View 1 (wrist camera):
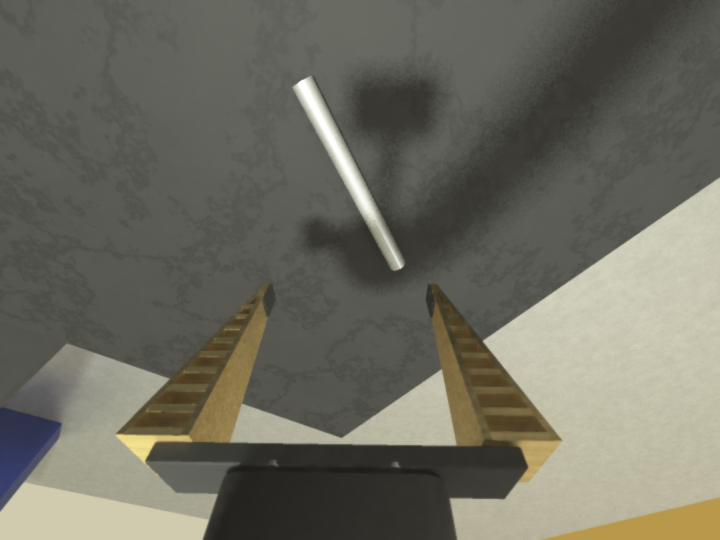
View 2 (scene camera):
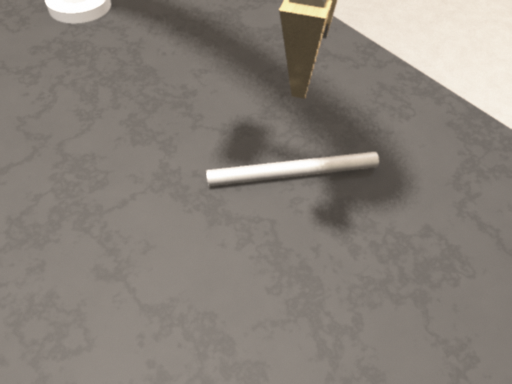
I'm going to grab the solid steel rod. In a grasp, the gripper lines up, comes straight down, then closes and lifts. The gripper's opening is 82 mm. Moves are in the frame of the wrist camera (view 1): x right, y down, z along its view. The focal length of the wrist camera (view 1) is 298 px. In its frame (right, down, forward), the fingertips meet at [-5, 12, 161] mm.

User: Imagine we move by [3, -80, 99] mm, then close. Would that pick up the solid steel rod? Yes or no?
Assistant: No

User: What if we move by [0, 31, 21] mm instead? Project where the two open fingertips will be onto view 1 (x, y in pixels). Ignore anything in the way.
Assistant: [284, 338] and [418, 339]

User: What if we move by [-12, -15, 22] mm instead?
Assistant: [265, 264] and [399, 264]

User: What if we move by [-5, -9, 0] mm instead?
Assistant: [265, 274] and [417, 274]

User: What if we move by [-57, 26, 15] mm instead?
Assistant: [184, 333] and [322, 333]

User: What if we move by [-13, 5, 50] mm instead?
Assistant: [275, 293] and [391, 293]

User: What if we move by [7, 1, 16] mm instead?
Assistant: [293, 290] and [431, 291]

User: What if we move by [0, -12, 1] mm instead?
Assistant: [274, 269] and [426, 269]

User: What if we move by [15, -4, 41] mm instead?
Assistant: [313, 280] and [435, 280]
